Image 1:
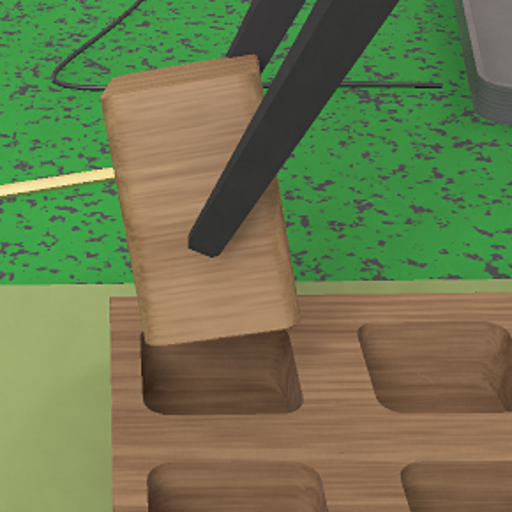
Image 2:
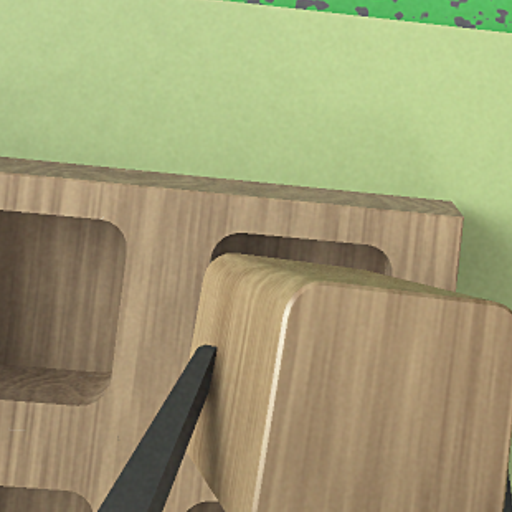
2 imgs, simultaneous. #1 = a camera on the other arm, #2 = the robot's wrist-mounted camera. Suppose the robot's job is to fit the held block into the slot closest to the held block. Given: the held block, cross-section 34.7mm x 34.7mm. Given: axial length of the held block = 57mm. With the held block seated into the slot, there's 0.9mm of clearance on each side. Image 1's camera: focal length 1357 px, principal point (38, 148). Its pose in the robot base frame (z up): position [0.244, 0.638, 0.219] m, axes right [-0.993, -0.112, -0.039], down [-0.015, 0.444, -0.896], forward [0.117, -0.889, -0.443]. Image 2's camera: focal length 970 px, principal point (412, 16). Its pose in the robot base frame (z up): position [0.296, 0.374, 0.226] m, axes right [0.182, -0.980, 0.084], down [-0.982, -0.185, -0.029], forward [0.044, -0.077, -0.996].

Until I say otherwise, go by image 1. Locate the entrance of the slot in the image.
(218, 366)

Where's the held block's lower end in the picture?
(223, 315)

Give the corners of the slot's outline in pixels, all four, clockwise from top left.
(139, 324), (286, 323), (306, 414), (143, 415)

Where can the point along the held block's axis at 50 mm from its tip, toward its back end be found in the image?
(186, 104)

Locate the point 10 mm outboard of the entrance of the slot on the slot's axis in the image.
(219, 331)

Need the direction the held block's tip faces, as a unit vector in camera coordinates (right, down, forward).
[0.19, 0.97, 0.16]

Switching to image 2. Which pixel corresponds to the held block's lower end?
(284, 357)

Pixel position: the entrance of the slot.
(294, 330)

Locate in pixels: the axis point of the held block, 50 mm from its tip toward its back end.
(377, 417)

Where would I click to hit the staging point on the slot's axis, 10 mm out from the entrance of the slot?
(292, 345)

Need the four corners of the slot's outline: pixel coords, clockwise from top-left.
(213, 230), (395, 247), (375, 429), (191, 415)

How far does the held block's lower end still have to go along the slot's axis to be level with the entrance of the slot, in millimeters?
15.4 mm

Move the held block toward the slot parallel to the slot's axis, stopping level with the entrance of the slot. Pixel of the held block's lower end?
(287, 332)

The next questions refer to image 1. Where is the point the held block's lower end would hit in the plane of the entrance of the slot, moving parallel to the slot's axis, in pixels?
(221, 370)

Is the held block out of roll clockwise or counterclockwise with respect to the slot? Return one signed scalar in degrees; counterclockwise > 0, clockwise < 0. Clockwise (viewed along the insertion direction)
-4.0

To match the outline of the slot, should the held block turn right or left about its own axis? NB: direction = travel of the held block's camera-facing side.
Right

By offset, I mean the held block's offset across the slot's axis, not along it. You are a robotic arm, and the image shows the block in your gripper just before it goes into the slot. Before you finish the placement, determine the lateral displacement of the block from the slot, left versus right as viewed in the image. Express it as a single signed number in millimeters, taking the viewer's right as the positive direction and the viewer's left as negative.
+0.8 mm

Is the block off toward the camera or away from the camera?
toward the camera

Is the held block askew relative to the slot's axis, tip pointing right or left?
Right

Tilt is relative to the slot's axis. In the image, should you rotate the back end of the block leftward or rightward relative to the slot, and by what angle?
Rightward, 10.9°

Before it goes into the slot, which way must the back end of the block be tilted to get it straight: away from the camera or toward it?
The back end must be tilted 15.8° toward the camera.

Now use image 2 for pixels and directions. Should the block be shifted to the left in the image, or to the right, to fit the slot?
It should be shifted to the right.

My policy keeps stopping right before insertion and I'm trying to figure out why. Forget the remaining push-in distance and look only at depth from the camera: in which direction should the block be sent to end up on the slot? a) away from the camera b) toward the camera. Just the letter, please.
b

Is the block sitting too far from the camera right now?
Yes
